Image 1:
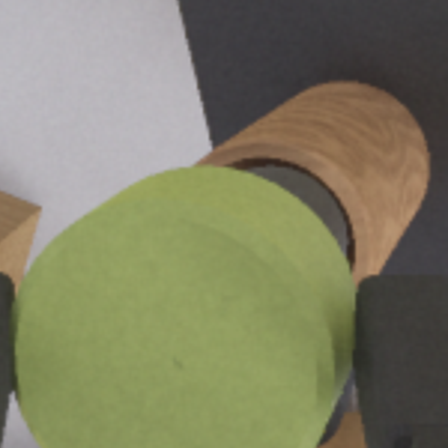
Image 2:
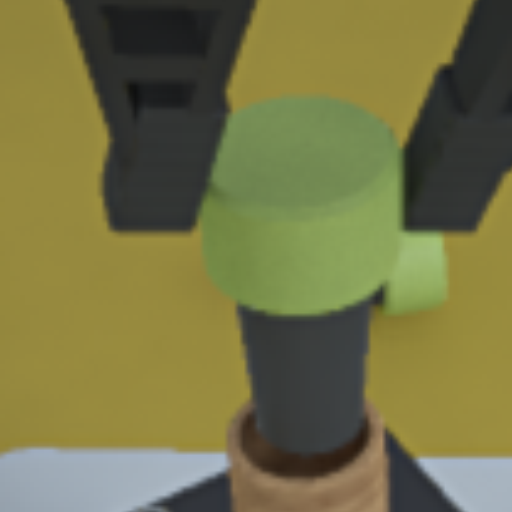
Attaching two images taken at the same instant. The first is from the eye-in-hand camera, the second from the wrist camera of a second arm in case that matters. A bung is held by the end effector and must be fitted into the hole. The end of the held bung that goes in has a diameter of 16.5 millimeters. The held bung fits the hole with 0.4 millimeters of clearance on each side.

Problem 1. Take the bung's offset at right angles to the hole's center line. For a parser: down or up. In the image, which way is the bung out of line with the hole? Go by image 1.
up
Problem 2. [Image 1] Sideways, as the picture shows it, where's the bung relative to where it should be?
Too far right
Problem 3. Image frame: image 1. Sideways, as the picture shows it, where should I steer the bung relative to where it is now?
Further left
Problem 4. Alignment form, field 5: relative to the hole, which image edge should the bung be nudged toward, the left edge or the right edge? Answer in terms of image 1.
Left edge
